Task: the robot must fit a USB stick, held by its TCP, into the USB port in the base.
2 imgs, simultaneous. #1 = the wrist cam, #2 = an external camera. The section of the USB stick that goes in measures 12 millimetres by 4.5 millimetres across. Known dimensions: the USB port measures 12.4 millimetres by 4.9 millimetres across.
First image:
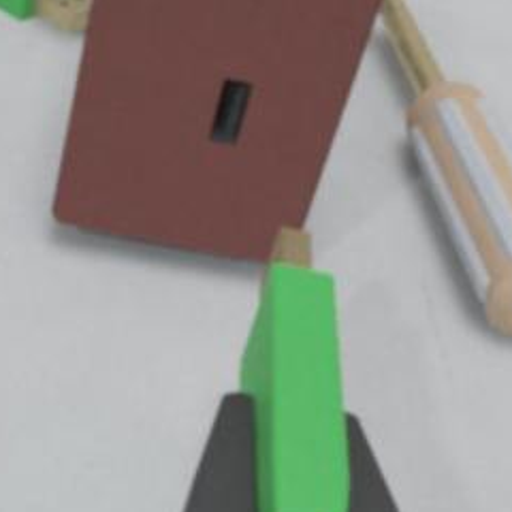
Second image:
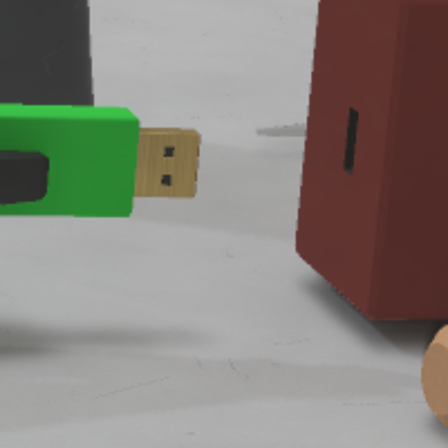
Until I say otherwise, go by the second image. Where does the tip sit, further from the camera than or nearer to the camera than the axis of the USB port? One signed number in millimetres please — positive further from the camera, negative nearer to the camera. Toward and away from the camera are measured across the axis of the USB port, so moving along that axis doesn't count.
-7.3

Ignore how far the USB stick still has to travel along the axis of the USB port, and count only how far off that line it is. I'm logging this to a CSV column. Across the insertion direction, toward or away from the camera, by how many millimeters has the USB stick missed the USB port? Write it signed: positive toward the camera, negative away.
7.3

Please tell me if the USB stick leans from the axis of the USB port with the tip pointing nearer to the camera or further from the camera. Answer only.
Nearer

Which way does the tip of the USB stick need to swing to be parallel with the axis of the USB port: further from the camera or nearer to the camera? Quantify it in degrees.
1.9° further

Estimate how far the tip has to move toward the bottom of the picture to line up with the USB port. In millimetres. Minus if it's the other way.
-4.2

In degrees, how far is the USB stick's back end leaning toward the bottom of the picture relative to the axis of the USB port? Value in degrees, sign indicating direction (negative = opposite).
-0.7

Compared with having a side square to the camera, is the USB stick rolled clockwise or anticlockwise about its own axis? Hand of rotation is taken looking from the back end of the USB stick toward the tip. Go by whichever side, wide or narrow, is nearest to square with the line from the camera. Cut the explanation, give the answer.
Clockwise

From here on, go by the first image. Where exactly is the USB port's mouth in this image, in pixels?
[230, 112]

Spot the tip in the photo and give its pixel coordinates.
[284, 261]

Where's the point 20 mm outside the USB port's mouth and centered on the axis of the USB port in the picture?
[231, 184]

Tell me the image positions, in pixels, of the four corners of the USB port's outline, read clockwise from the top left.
[224, 77], [254, 83], [235, 146], [207, 140]

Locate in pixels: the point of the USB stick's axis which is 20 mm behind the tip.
[286, 361]

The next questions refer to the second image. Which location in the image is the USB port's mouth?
[351, 141]

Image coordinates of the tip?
[195, 163]

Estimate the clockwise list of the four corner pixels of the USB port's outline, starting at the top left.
[349, 106], [358, 112], [352, 176], [343, 169]

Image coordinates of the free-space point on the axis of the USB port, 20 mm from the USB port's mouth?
[249, 140]

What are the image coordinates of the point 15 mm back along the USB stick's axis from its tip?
[114, 161]

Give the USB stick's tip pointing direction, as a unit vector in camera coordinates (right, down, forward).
[0.94, 0.01, 0.35]

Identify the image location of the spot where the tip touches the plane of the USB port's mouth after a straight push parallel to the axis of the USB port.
[365, 163]

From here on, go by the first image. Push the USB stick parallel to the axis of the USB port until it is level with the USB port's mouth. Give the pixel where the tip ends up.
[275, 132]

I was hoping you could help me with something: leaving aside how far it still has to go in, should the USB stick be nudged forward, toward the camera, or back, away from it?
forward

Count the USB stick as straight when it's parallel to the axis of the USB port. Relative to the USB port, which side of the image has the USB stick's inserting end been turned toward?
Right

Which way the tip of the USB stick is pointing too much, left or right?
It points too much to the right.
